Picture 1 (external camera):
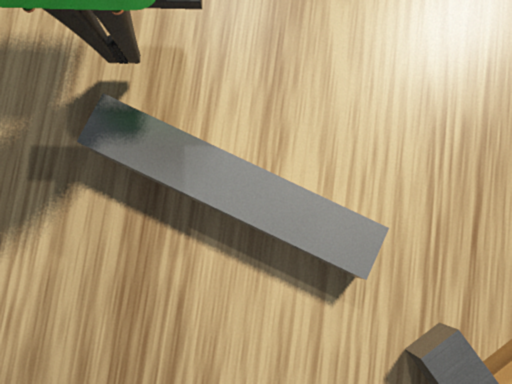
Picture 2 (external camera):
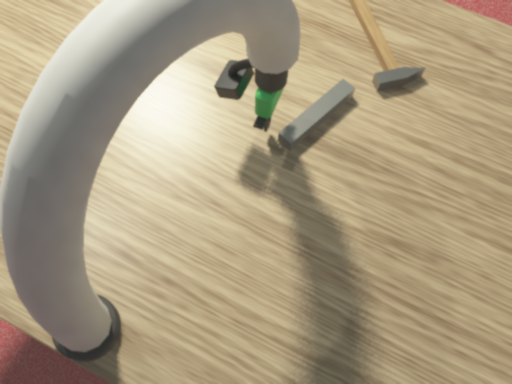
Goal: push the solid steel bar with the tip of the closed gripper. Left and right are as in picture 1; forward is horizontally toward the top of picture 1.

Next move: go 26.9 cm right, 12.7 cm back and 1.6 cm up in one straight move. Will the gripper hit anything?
No
